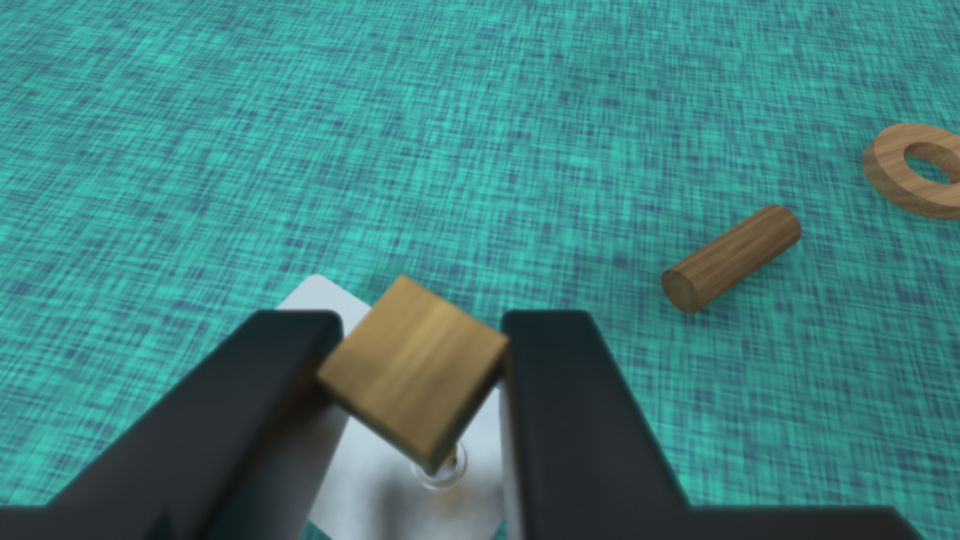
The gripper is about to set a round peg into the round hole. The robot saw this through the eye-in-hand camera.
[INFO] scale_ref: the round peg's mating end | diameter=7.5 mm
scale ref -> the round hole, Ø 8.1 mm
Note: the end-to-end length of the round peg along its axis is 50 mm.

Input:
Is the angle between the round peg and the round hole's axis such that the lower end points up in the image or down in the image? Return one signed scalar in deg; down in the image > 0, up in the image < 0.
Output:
0
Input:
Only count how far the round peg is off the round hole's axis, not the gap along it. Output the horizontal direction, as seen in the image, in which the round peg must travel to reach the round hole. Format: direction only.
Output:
left
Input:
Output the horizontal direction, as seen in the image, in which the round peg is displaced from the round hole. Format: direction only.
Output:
right
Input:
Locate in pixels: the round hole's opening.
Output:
(438, 459)
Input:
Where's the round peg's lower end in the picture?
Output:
(439, 449)
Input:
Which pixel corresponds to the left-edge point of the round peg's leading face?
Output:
(425, 449)
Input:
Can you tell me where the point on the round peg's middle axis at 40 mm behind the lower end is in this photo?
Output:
(420, 382)
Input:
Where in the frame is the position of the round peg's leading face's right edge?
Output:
(453, 449)
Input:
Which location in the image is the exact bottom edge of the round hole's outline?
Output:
(438, 478)
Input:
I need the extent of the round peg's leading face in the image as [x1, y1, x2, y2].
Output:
[425, 434, 453, 464]
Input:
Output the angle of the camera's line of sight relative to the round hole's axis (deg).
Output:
13 degrees
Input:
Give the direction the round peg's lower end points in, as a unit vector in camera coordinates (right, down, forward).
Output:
[0.00, 0.53, 0.85]
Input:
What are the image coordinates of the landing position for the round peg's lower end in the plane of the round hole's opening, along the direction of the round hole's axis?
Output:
(442, 459)
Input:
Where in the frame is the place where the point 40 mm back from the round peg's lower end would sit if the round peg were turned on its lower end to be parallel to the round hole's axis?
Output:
(420, 382)
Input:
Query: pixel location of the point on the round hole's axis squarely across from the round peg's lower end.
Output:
(435, 448)
